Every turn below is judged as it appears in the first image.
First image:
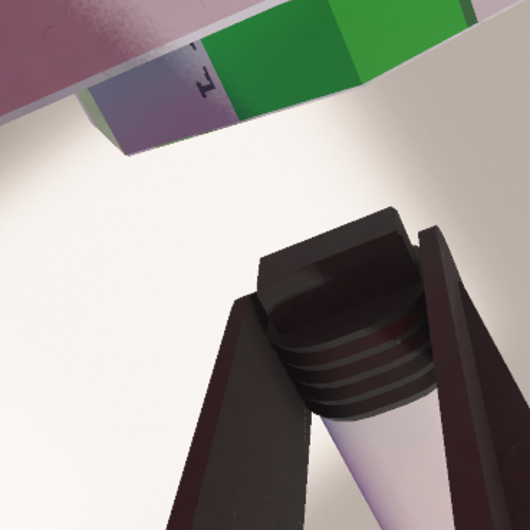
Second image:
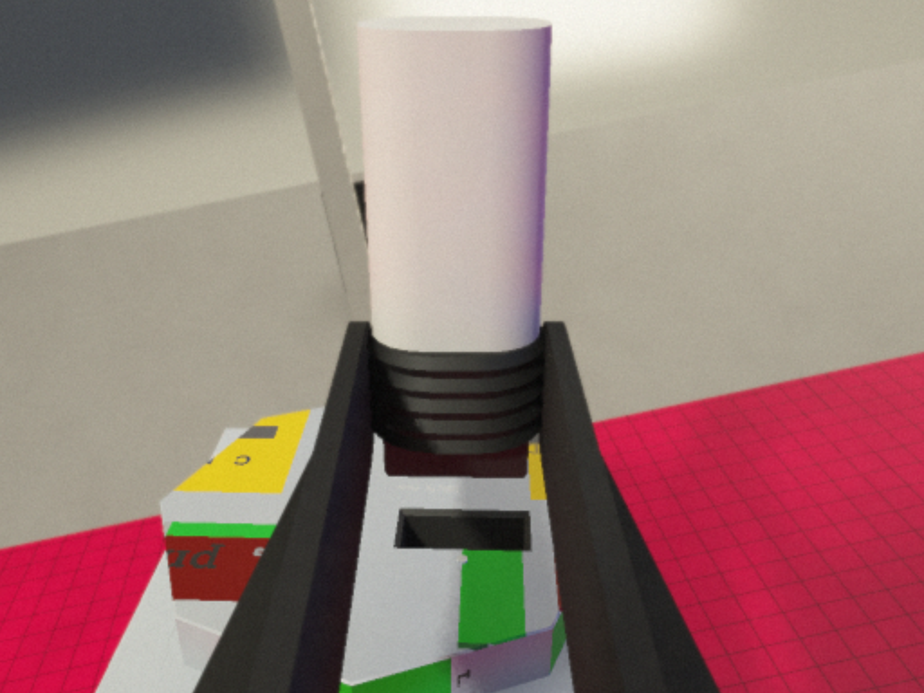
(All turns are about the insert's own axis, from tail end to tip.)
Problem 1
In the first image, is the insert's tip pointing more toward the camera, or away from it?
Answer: toward
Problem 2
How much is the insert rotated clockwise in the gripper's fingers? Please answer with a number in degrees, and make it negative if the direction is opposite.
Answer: -2
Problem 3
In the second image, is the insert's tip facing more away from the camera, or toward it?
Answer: away
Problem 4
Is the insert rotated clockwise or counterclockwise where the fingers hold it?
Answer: counterclockwise
